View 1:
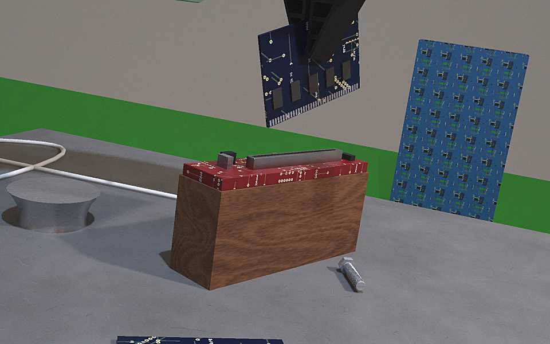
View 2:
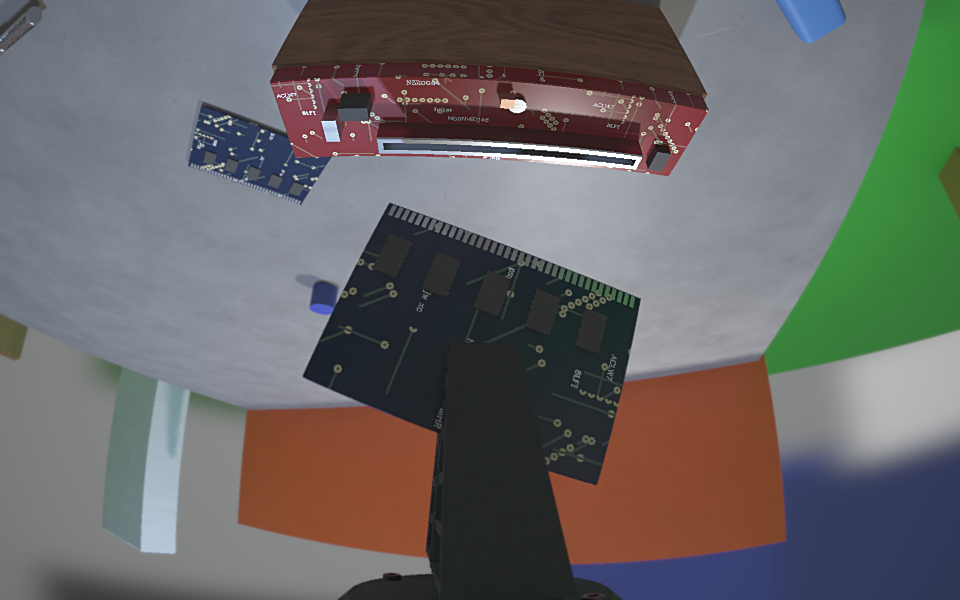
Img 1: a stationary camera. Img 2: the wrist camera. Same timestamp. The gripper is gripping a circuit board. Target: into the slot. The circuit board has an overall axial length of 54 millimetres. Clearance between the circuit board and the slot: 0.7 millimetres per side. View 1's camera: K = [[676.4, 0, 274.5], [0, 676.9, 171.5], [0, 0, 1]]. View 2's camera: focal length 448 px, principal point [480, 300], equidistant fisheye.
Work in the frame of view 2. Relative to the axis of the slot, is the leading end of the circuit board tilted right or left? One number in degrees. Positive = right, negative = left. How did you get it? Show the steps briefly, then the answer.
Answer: Leading end at [516, 250]
20 mm back along its center line: [494, 313]
If it were straight, that would be at [519, 317]
The difference has a component of 25.1 px left
At about 3.88 px/mm, that's 25.1 / 3.88 = 6.5 mm
Its back end leans asin(6.5 / 20) = 19° that way, so its leading end points right
Answer: 19

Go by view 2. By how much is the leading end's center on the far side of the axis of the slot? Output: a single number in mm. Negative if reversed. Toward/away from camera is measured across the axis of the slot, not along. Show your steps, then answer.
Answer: View 2: leading end at [516, 250], slot at [513, 151]
View 1: leading end at [315, 106], slot at [298, 152]
Let g be the gap along the axis, d the offset away from view 2's camera, and s the offset to the right in view 2
s ≈ -0.7 mm
In view 2 it looks 27.3 mm out along the axis: 0.72 g + 0.69 d = 27.3
In view 1 it looks 28.8 mm out along the axis: 0.98 g - 0.1 d + 0.17 s = 28.8
Solving: g = 30.3 mm, d = 7.9 mm
Answer: 7.9

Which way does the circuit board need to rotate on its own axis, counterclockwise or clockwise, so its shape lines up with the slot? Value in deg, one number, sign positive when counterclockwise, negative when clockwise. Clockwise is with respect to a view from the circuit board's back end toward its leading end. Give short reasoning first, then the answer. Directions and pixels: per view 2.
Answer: Across its leading end, its midline runs from [394, 205] to [634, 297]
Matched to the slot, that would run from [395, 210] to [638, 293]
So it's rolled about 4° clockwise
Answer: 4

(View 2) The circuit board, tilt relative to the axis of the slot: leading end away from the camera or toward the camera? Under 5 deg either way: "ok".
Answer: ok
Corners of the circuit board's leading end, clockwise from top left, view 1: [268, 126], [356, 88], [358, 89], [270, 127]
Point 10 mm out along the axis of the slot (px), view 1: [300, 136]
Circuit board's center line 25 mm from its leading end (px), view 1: [313, 66]
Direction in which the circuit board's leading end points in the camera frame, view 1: [0.08, 0.88, 0.47]
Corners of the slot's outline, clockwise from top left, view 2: [384, 143], [635, 159], [632, 165], [384, 150]
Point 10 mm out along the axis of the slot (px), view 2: [515, 176]
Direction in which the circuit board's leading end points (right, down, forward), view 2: [0.32, -0.86, 0.40]
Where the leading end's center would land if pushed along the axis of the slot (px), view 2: [512, 168]
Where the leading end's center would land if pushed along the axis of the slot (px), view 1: [308, 155]

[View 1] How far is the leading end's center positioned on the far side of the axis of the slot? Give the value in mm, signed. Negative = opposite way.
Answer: -4.5
